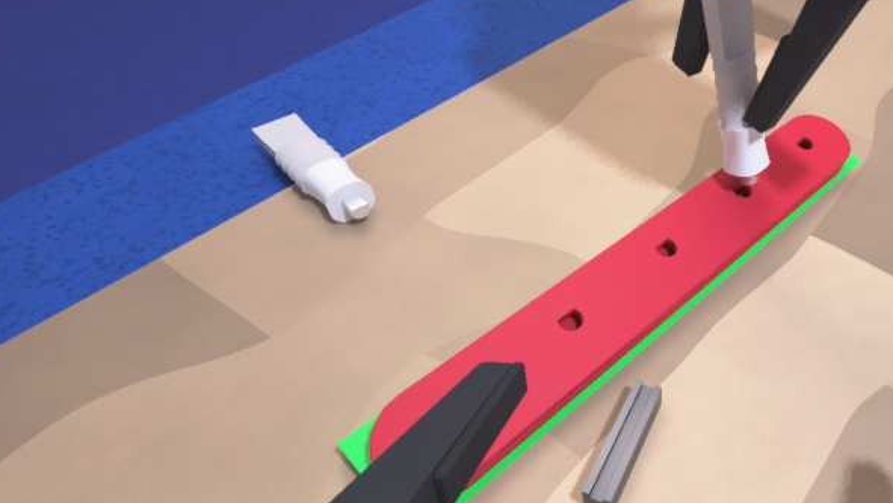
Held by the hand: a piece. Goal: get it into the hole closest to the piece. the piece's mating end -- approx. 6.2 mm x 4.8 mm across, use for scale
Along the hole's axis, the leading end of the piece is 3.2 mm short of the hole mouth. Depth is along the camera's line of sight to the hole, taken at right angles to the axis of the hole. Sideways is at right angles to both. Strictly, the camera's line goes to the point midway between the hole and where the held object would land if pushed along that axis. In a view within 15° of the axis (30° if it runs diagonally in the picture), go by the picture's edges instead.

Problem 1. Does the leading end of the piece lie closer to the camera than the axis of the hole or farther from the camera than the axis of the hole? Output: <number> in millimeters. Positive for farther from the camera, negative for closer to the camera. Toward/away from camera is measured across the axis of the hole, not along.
2

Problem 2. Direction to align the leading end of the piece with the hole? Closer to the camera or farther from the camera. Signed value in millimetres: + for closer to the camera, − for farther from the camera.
2

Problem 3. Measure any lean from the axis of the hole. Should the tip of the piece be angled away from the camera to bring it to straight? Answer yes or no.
yes

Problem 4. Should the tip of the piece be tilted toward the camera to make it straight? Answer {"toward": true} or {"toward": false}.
{"toward": false}

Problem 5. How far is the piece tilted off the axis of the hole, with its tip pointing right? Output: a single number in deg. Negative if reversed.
26.9

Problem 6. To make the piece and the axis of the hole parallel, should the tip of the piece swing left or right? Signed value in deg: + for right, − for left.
-26.9
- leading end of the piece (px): [748, 180]
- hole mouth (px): [742, 189]
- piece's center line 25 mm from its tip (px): [740, 111]
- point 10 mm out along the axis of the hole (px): [751, 170]
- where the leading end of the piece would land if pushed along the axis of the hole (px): [745, 186]
